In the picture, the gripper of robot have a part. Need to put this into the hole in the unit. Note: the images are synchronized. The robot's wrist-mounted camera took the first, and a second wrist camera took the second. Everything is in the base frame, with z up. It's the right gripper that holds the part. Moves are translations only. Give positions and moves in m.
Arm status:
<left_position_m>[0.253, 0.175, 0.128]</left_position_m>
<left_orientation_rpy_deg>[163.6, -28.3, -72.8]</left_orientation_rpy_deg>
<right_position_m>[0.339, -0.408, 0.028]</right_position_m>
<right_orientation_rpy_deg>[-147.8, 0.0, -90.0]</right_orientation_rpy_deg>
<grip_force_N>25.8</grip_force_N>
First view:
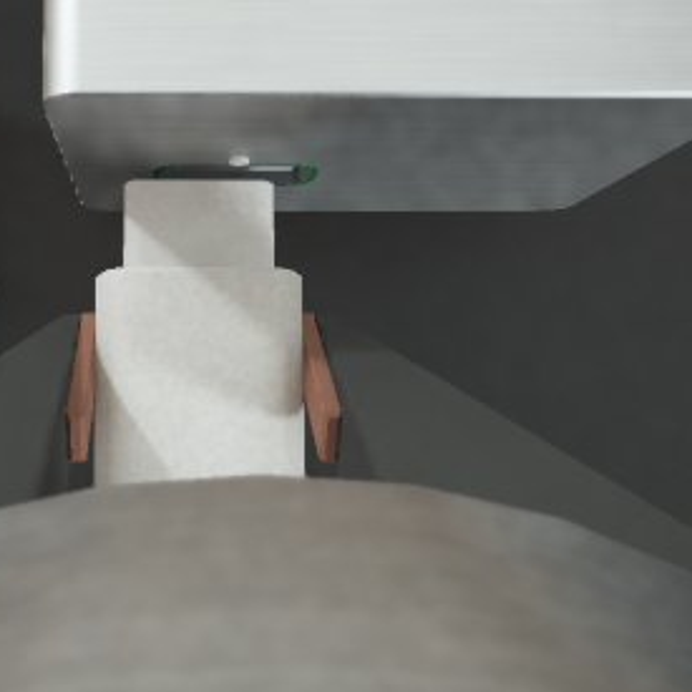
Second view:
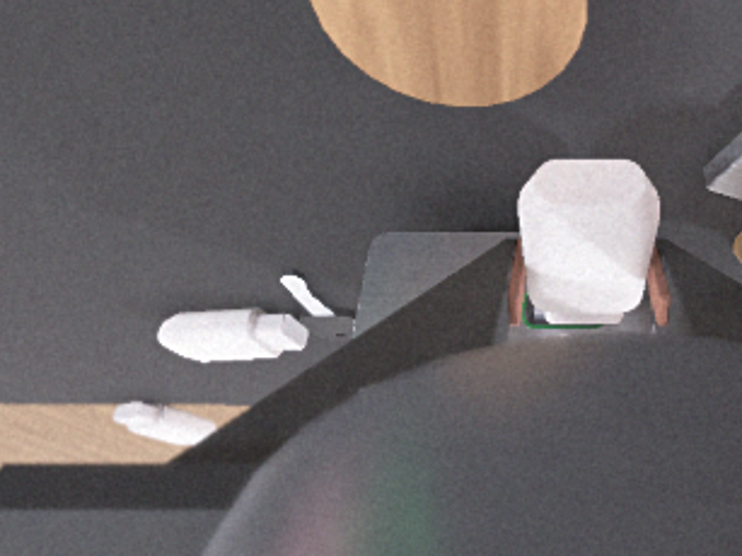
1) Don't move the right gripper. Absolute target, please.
[0.339, -0.408, 0.028]
